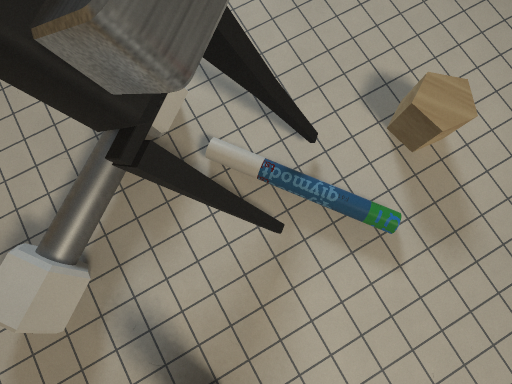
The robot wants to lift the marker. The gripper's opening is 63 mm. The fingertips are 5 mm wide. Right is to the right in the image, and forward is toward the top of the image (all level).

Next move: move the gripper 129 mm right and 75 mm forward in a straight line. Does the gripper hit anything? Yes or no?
Yes
